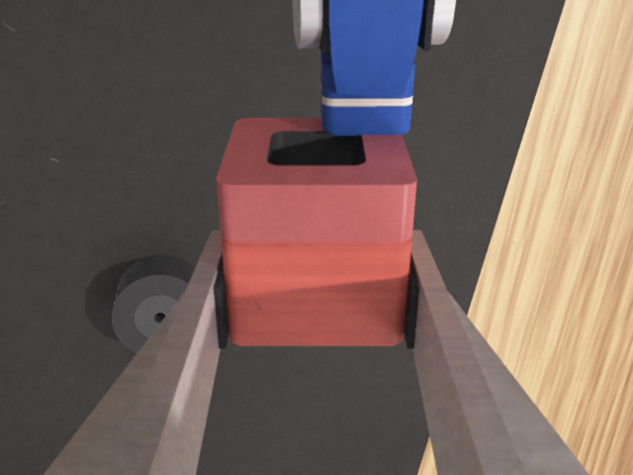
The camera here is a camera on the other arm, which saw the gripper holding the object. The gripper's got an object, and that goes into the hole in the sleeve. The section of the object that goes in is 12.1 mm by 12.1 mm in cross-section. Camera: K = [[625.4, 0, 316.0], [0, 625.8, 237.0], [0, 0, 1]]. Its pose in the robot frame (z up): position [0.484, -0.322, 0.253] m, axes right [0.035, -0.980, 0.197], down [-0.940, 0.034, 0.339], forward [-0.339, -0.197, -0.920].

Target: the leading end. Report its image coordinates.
(363, 121)
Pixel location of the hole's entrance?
(316, 147)
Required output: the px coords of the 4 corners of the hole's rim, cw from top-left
(271, 130), (361, 130), (367, 165), (265, 165)
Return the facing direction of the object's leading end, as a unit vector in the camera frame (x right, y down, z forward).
[0.00, 0.87, 0.49]
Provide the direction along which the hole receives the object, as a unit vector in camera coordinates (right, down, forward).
[0.00, 0.87, 0.49]
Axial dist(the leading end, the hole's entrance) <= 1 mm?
Yes
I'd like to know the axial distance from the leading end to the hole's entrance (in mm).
0.1
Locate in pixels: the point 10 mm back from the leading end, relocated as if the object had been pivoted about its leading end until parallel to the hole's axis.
(366, 50)
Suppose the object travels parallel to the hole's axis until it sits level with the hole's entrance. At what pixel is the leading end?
(363, 122)
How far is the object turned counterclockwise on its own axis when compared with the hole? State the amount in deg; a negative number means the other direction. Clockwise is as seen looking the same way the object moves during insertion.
0.9
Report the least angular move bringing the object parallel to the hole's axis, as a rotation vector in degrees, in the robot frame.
[0, 0, 0]
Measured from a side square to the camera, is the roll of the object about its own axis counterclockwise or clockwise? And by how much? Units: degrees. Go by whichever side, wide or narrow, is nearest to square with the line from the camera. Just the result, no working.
5.3° counterclockwise
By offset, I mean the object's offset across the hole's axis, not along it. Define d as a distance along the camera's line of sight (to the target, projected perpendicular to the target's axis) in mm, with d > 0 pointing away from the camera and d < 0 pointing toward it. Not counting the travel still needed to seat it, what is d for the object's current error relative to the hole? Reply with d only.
10.0
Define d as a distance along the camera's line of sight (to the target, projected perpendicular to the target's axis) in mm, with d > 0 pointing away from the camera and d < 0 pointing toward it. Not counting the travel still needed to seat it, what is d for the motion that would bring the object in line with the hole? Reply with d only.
-10.0
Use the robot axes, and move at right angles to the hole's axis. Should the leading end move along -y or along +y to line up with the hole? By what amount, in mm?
8.4 mm +y
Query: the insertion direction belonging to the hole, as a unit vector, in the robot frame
[-0.99, -0.07, -0.16]
